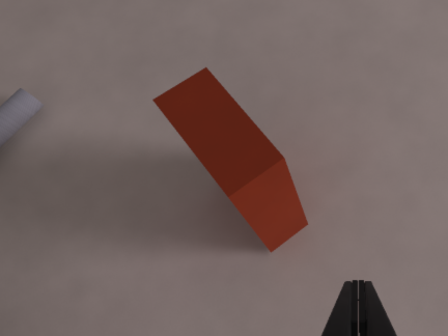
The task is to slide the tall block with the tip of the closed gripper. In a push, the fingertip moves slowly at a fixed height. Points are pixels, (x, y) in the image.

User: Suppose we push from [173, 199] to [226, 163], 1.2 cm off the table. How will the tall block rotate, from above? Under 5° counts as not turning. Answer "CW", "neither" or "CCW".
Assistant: CW
